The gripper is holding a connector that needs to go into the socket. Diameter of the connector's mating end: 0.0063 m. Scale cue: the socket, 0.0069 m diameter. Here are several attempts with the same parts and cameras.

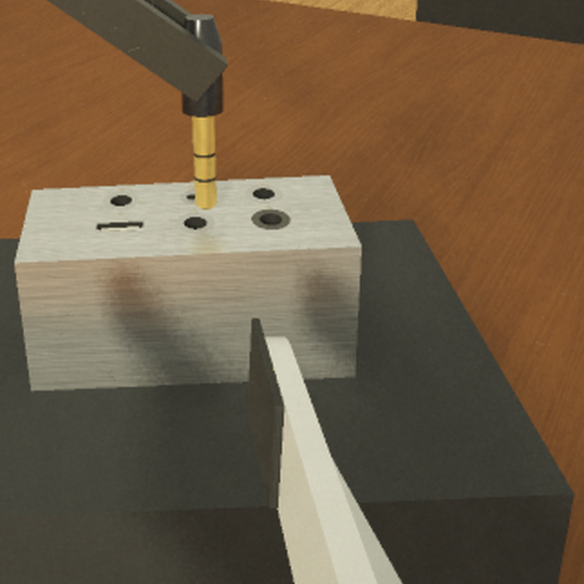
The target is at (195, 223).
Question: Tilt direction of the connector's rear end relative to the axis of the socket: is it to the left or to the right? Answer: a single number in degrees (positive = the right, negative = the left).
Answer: -0.2
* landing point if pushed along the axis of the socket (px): (206, 222)
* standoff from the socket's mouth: 0.56 cm

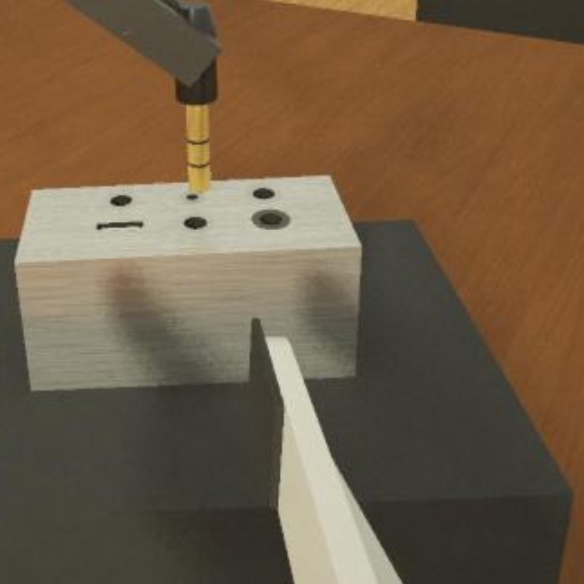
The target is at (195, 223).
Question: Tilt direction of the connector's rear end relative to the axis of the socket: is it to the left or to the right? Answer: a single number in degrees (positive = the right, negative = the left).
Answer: -0.1
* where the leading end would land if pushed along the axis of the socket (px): (200, 219)
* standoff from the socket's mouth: 1.01 cm

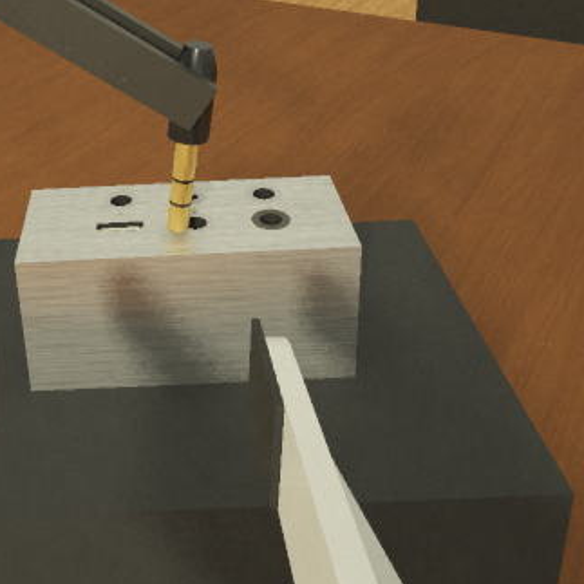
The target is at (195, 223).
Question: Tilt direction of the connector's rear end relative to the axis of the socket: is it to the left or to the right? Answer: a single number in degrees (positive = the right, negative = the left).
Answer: 8.1
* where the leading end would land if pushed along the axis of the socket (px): (177, 230)
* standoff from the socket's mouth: 0.05 cm

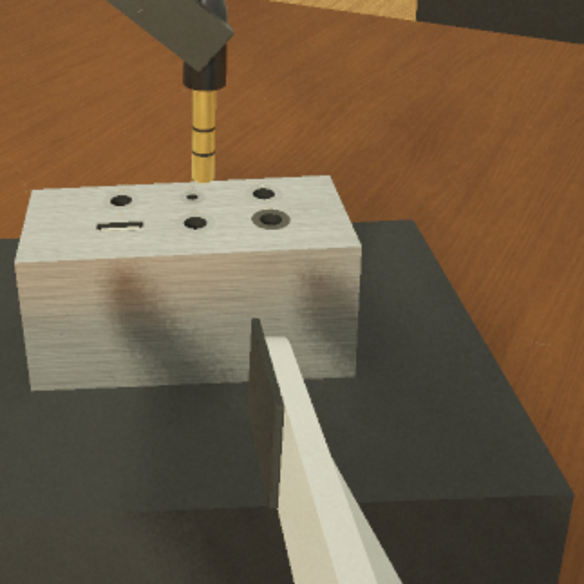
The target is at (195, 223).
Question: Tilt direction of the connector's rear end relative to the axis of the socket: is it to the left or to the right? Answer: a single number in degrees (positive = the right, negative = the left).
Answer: 2.4
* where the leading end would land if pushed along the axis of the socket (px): (204, 228)
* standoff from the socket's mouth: 1.60 cm

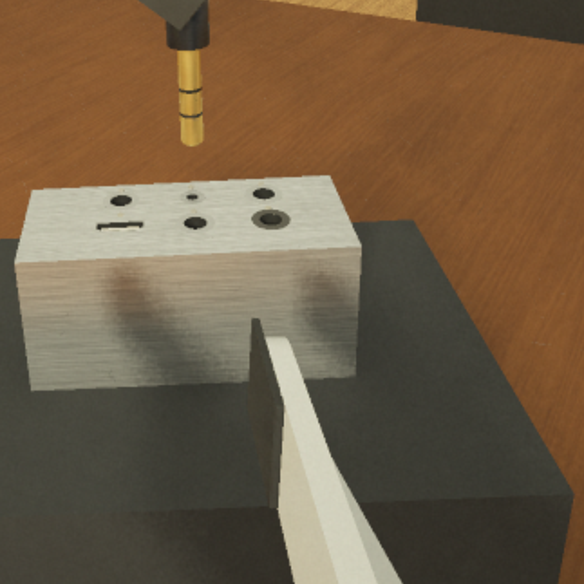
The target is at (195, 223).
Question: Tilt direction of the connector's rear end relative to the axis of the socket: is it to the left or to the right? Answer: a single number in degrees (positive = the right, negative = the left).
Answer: -0.4
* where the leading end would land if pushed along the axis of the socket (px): (195, 222)
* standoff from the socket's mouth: 2.65 cm

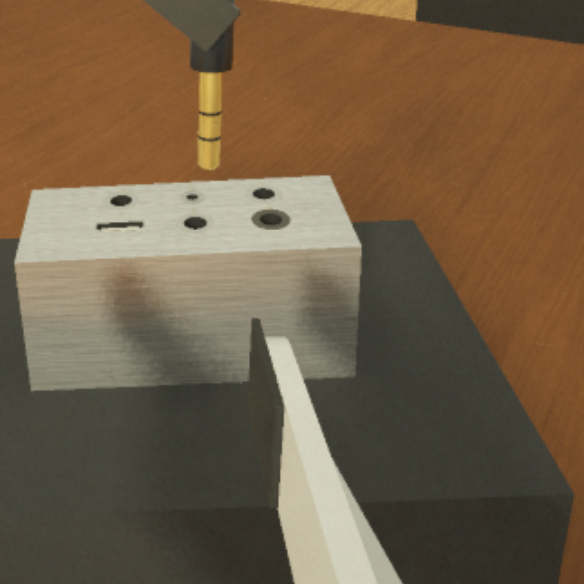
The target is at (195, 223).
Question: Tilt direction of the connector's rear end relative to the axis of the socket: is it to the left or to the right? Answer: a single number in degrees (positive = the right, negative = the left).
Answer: 2.8
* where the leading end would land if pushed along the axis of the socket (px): (210, 224)
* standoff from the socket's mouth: 1.92 cm
